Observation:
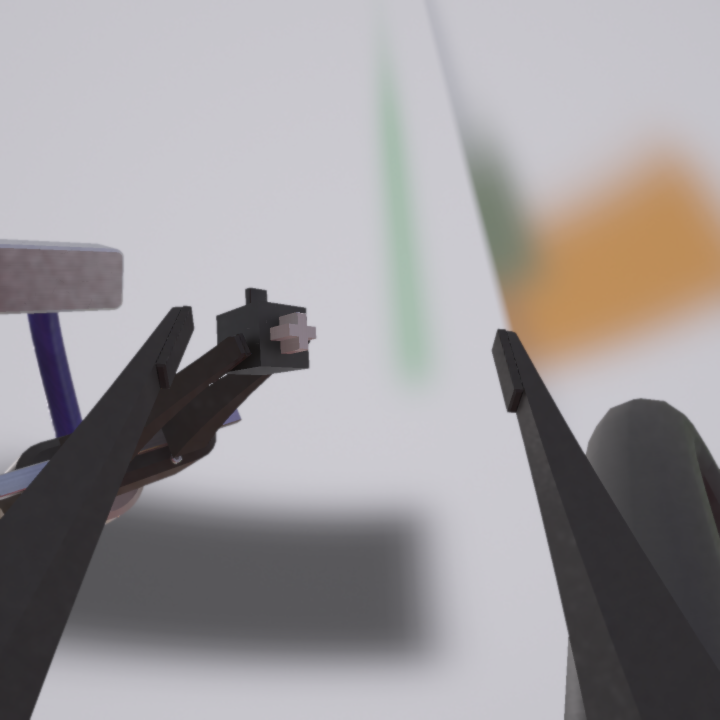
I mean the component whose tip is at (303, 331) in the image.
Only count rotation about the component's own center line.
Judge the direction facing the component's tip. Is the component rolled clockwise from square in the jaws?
yes

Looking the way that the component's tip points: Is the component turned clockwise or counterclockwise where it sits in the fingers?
counterclockwise

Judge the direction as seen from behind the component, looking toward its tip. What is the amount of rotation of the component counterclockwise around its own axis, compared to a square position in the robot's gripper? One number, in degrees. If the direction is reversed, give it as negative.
13
